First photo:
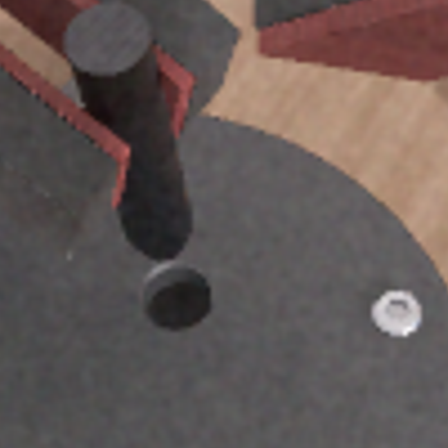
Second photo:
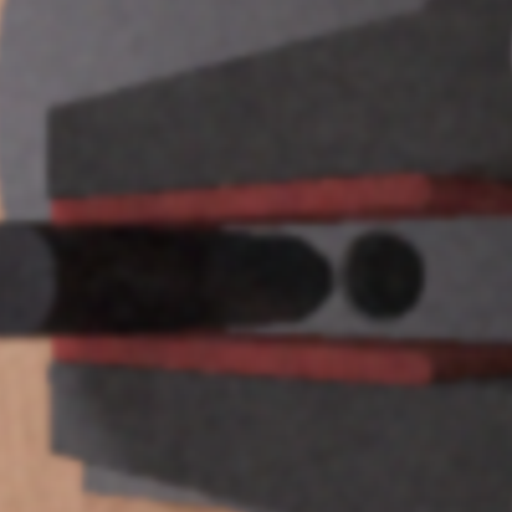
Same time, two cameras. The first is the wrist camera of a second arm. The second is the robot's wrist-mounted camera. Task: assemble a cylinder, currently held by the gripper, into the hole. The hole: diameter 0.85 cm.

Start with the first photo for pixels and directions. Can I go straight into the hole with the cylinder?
Yes. It's lined up and straight, so guide it straight in.
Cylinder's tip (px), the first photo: x=163, y=242
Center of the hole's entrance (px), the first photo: x=176, y=295
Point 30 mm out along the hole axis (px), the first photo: x=150, y=173
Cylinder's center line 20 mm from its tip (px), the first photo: x=139, y=156
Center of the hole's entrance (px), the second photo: x=382, y=277
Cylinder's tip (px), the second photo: x=311, y=279
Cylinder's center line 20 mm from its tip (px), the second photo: x=189, y=279
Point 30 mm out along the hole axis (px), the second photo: x=221, y=288
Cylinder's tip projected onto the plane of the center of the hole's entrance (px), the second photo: x=382, y=274
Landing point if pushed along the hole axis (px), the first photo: x=175, y=297

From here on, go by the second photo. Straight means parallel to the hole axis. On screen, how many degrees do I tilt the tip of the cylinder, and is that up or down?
2°, up
